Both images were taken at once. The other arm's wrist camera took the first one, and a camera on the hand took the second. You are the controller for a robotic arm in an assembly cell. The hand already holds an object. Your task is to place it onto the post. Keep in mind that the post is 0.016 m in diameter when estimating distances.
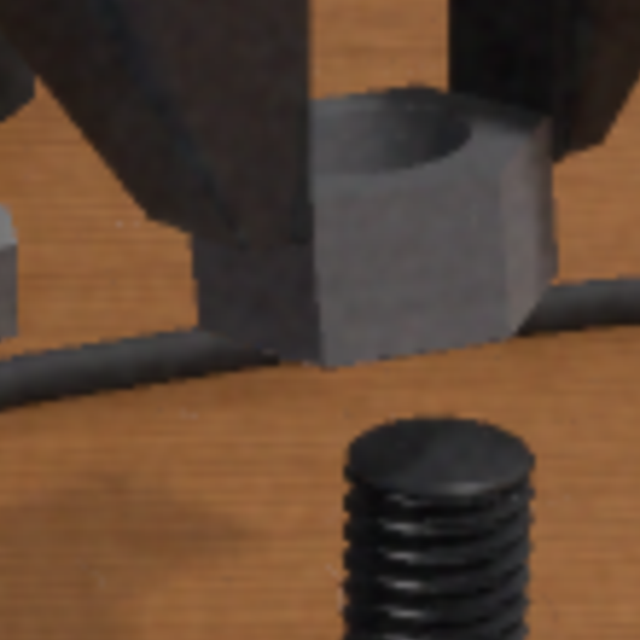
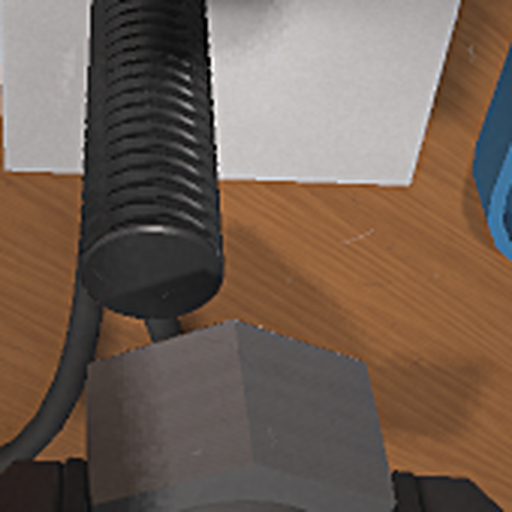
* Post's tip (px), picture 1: (440, 450)
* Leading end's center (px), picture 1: (381, 303)
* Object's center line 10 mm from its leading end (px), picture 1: (370, 184)
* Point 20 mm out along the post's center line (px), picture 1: (446, 220)
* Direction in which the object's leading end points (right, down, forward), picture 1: [0.07, 0.92, 0.39]
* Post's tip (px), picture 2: (151, 277)
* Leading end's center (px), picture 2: (218, 400)
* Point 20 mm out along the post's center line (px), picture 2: (153, 446)
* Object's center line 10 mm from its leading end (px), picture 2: (230, 501)
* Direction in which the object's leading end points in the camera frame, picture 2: [0.01, -0.71, 0.71]
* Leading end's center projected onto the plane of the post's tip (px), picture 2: (211, 284)
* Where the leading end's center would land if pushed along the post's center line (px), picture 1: (377, 467)
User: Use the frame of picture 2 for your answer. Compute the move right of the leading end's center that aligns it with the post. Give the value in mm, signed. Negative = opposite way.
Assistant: -6.3
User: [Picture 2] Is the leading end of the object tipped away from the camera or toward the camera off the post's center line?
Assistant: Toward
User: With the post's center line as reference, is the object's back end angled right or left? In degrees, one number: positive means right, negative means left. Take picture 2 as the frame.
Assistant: 3
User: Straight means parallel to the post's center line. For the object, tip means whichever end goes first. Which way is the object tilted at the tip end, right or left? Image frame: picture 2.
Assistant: Left
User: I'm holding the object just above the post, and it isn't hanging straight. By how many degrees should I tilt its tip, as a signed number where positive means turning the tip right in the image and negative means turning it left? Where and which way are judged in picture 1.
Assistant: -6°
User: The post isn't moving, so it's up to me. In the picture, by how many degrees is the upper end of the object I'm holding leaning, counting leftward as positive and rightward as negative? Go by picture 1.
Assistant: 6°
